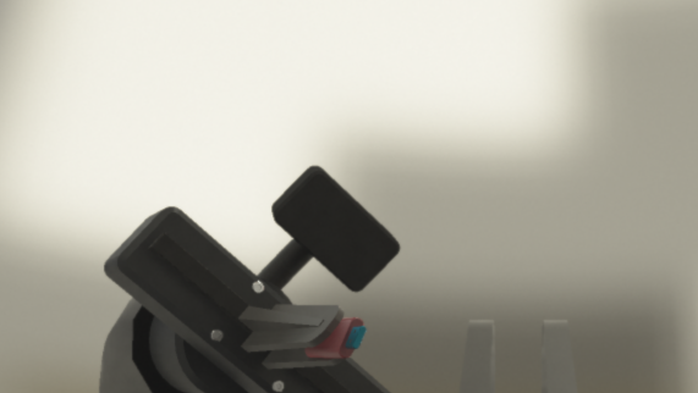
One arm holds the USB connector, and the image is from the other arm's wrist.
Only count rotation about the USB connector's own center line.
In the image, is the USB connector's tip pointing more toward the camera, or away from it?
toward
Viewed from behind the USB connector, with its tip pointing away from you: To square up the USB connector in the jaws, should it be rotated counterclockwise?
yes
